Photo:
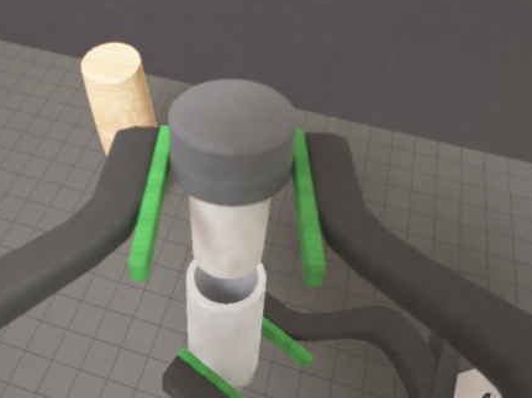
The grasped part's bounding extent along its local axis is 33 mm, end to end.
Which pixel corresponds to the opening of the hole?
(226, 275)

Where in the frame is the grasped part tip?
(227, 249)

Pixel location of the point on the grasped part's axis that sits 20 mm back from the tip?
(230, 171)

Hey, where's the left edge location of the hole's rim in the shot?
(194, 274)

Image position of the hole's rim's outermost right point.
(258, 276)

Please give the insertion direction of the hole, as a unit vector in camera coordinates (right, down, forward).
[-0.04, 0.83, 0.55]

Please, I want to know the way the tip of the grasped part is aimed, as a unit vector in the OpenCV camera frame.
[-0.04, 0.83, 0.55]

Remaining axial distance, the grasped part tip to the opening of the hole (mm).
21.6 mm

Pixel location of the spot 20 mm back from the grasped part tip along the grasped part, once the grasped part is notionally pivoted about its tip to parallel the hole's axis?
(230, 171)

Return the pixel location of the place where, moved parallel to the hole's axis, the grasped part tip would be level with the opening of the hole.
(225, 316)

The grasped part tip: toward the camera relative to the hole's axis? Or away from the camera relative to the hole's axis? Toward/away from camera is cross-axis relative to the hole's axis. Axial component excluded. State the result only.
Toward

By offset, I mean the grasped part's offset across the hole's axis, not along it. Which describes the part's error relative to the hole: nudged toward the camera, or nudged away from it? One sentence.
It's nudged toward the camera.

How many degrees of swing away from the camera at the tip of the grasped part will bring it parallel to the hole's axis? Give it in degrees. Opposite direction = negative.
0.1

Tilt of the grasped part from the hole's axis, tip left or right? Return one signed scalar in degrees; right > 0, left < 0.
-0.1

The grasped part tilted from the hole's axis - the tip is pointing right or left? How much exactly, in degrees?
0.1° left
